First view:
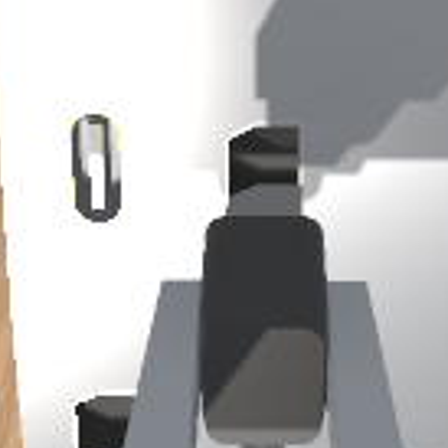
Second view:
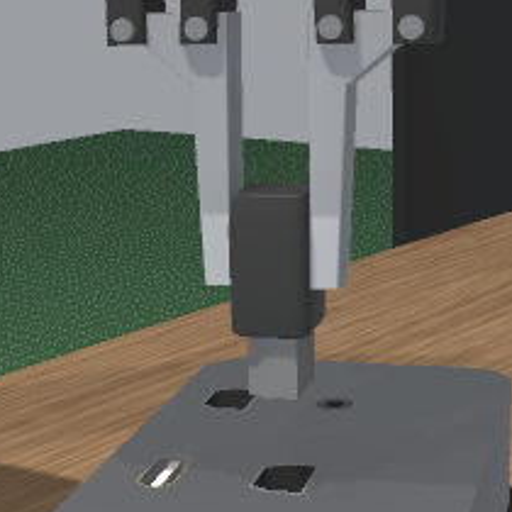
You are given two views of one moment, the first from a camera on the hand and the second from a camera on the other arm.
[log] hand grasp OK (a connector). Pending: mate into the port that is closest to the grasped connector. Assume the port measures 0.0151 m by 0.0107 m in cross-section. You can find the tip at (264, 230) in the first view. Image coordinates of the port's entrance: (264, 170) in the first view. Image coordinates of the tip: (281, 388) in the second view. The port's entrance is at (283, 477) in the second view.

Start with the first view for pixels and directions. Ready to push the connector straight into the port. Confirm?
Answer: Yes. It's lined up and straight, so guide it straight in.
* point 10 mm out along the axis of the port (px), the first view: (263, 200)
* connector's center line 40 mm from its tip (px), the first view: (263, 385)
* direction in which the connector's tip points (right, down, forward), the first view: [0.00, -0.36, 0.93]
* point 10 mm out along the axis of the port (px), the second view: (282, 432)
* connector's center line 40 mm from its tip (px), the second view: (276, 192)
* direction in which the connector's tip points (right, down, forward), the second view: [0.00, 0.95, 0.30]
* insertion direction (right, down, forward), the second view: [0.00, 0.95, 0.30]
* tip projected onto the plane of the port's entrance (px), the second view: (284, 477)
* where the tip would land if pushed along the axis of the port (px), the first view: (264, 170)

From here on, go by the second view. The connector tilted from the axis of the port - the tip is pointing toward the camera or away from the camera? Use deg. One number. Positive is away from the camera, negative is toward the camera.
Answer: 0
